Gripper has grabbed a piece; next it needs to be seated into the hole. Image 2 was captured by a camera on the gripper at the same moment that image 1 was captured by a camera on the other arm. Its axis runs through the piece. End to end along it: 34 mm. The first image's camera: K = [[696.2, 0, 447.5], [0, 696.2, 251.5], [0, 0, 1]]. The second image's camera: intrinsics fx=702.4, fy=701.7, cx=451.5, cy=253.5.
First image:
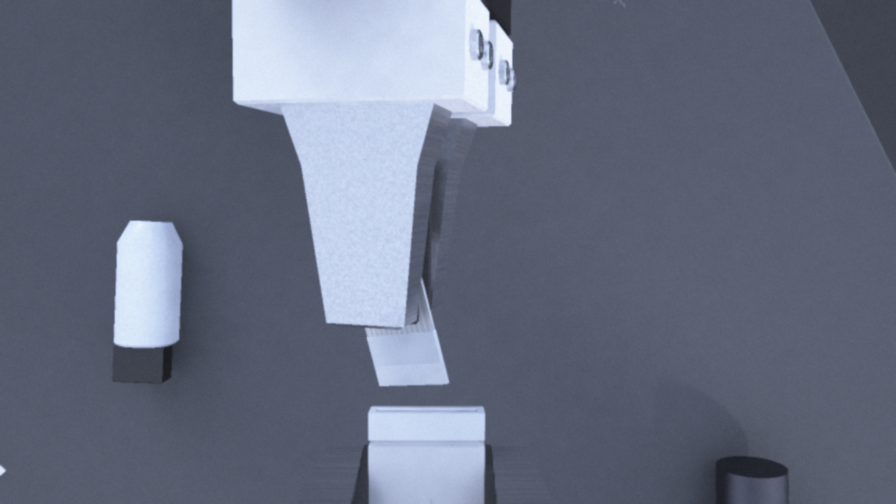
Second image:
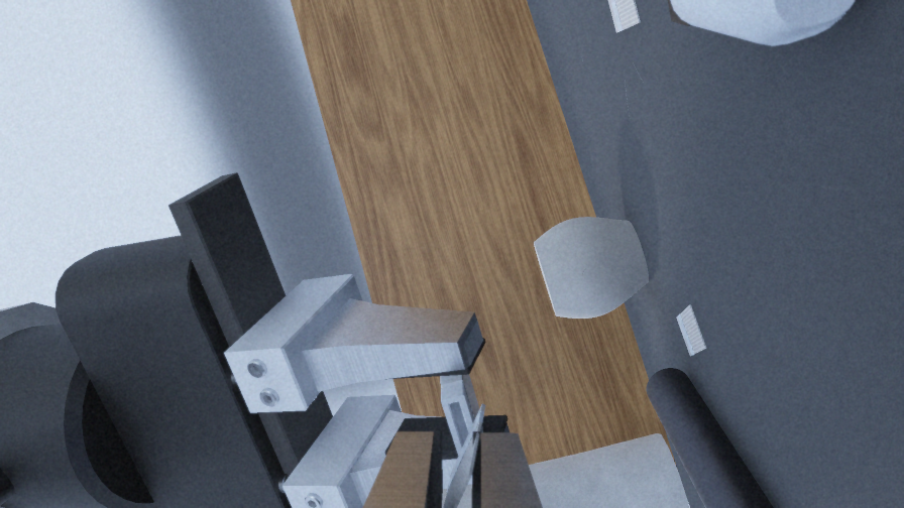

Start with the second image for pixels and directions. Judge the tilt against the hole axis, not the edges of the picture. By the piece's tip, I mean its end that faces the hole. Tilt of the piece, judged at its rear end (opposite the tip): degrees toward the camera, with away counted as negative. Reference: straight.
13°
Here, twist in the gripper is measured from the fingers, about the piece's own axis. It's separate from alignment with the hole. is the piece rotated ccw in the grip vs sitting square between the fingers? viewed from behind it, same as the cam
no
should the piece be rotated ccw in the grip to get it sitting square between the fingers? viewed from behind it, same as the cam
yes
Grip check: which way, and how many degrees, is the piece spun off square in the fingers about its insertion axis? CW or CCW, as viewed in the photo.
CW 23°
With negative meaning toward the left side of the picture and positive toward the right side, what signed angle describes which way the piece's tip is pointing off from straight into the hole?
+7°
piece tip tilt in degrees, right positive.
7
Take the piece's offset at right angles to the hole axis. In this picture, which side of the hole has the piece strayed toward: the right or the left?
It has strayed toward the right.
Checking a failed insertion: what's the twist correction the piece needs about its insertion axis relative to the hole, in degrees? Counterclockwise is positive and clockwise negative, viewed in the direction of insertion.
38°
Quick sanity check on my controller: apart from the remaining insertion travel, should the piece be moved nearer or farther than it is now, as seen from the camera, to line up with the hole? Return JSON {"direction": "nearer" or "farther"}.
{"direction": "farther"}
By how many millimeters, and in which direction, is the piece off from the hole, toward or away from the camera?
2.8 mm toward the camera
